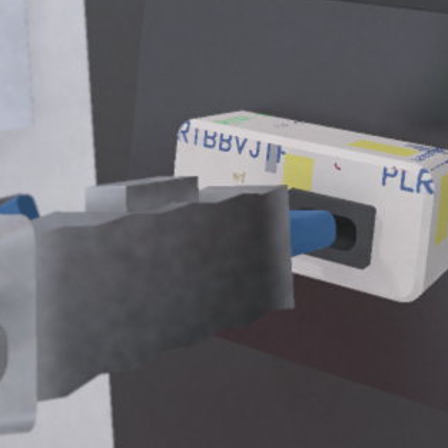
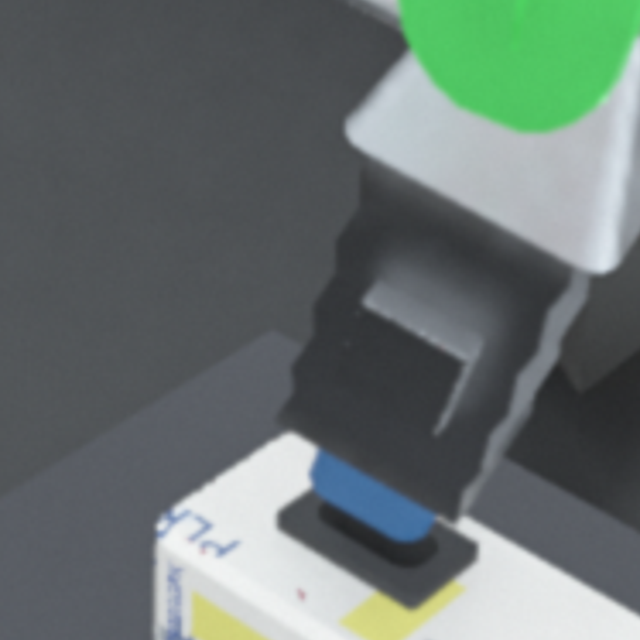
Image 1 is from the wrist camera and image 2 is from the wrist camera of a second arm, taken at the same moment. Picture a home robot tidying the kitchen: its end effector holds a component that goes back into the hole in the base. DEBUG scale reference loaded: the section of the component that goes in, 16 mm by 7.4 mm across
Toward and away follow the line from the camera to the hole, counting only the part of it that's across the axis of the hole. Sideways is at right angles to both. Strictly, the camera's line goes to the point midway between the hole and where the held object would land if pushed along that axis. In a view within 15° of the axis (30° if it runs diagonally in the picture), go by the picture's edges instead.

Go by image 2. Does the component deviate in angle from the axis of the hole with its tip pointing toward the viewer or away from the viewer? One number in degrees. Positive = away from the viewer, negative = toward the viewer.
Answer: 10
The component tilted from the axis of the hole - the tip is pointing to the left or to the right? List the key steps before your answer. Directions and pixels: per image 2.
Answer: Tip at (369, 499)
50 mm back along its center line: (495, 201)
If it were straight, that would be at (406, 138)
The difference has a component of 93.4 px to the right
At about 9.56 px/mm, that's 93.4 / 9.56 = 9.8 mm
Its back end leans asin(9.8 / 50) = 11° that way, so its tip points to the left
=> left
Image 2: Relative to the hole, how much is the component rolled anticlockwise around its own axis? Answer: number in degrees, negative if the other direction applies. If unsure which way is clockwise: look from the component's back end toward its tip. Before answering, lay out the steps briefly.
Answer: Across its tip, its midline runs from (315, 468) to (424, 530)
Matched to the hole, that would run from (324, 459) to (416, 539)
So it's rolled about 14° anticlockwise
=> 14
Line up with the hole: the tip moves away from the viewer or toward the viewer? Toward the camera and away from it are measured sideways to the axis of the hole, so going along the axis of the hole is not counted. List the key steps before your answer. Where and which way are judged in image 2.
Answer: Image 2: tip at (369, 499), hole at (377, 529)
Image 1: tip at (309, 227), hole at (324, 229)
Let g be the gap along the axis, d the offset away from image 2's camera, and s the offset to the right in image 2
s ≈ -1.3 mm
In image 2 it looks 3.5 mm out along the axis: 0.76 g + 0.65 d = 3.5
In image 1 it looks -1.7 mm across the axis (down is positive): 1.0 d - 0.01 s = -1.7
Solving: g = 6.1 mm, d = -1.7 mm
=> away
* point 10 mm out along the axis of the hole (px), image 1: (298, 242)
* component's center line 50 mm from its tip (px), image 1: (54, 294)
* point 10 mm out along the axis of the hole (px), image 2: (384, 466)
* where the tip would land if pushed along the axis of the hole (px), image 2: (365, 537)
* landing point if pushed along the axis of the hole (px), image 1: (325, 219)
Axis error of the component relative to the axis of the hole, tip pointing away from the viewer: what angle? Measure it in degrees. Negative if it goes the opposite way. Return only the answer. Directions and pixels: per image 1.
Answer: -11
